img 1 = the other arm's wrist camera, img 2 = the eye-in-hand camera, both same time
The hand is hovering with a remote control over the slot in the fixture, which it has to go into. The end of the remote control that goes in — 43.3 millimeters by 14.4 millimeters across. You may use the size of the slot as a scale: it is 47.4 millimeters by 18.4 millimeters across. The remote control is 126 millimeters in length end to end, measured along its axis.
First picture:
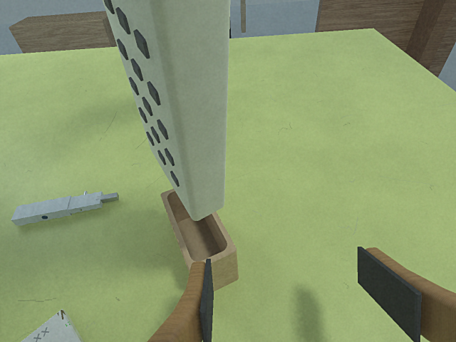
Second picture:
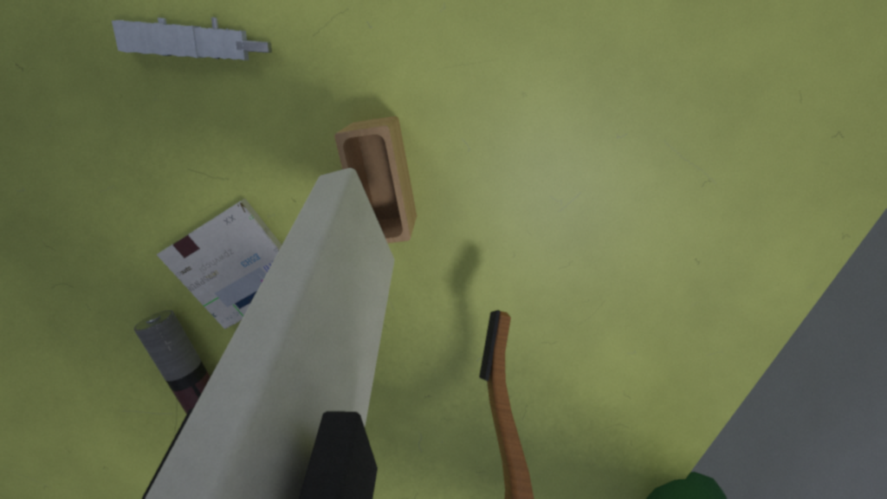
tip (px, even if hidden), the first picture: [185, 175]
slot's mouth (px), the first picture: [194, 218]
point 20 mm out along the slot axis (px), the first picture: [188, 193]
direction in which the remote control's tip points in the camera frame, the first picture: [-0.02, 0.57, 0.82]
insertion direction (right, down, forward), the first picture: [0.07, 0.72, 0.69]
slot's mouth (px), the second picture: [374, 189]
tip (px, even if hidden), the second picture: [358, 221]
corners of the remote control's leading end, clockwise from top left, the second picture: [319, 177], [353, 168], [393, 260], [363, 267]
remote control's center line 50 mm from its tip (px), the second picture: [328, 315]
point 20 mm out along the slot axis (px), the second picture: [364, 204]
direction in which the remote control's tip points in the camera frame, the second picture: [0.02, -0.59, 0.81]
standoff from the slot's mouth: 34 mm
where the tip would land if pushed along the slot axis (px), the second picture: [375, 195]
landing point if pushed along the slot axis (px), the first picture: [196, 222]

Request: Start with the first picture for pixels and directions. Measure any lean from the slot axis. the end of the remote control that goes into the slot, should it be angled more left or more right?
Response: right

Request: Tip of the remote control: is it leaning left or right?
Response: Left.

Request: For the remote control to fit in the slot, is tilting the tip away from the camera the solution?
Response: No

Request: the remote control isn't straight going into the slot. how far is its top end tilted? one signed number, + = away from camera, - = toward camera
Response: -11.7°

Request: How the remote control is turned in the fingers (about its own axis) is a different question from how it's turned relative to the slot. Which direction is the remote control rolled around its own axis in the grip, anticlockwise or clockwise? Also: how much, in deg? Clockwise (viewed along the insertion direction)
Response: anticlockwise, 13.2 degrees

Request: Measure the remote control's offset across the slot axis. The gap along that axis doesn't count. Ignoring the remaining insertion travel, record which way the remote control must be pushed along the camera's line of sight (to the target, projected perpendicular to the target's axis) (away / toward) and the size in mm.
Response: Away, 2 mm

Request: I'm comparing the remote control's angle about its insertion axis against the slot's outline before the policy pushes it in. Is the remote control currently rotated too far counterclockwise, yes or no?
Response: Yes.

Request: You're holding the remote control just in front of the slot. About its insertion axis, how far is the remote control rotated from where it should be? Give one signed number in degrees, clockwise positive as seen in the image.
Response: -6.8°

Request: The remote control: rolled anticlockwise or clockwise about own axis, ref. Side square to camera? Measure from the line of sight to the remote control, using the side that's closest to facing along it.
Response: anticlockwise

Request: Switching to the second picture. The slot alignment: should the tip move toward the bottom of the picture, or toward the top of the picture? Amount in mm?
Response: up, 2 mm

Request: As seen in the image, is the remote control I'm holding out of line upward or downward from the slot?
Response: downward

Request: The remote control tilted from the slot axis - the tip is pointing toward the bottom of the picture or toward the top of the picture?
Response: up

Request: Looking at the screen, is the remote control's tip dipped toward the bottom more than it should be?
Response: No

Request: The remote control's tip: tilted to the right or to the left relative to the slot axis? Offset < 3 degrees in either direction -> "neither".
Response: neither

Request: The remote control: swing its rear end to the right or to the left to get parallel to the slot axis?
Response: left
